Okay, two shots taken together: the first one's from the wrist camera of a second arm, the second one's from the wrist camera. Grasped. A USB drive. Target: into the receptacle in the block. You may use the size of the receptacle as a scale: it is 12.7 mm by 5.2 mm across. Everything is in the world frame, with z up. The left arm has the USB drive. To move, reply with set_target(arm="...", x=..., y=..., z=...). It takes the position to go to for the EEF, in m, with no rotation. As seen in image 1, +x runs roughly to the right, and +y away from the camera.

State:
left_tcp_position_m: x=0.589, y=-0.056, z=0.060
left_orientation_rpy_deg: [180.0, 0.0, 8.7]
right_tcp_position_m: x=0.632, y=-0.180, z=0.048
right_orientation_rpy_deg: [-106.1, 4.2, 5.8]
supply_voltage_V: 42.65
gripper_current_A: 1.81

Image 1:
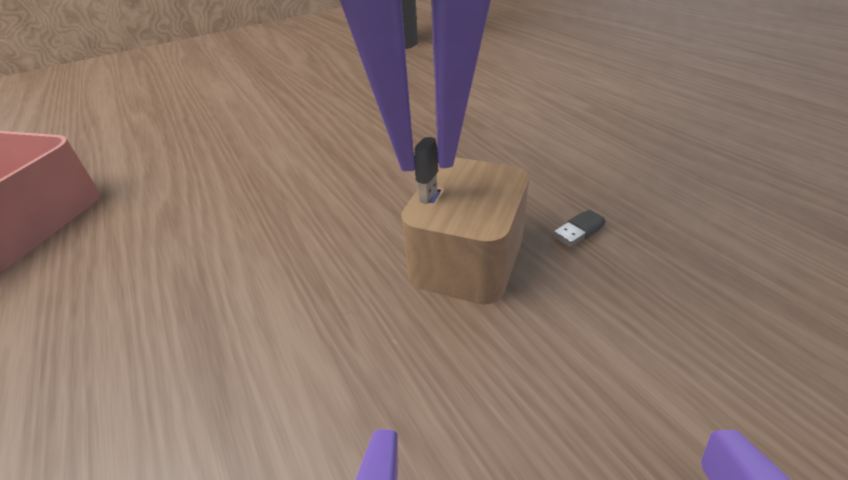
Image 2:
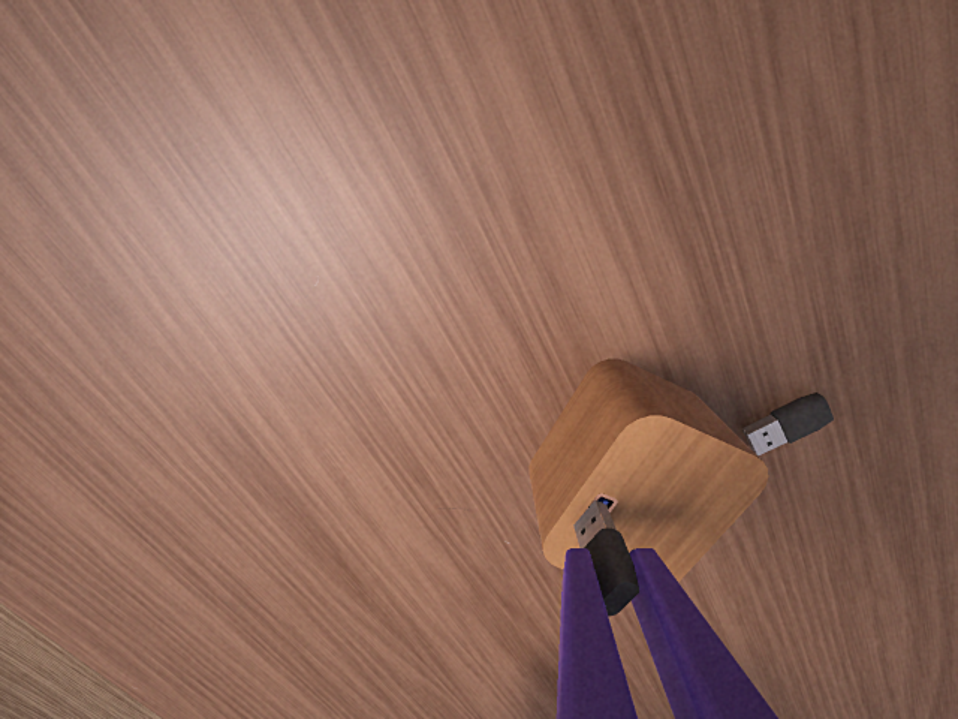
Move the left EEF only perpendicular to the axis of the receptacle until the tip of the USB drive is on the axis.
set_target(arm="left", x=0.591, y=-0.055, z=0.060)
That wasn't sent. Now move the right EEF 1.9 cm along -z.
set_target(arm="right", x=0.632, y=-0.180, z=0.029)
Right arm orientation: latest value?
[-106.1, 4.2, 5.8]
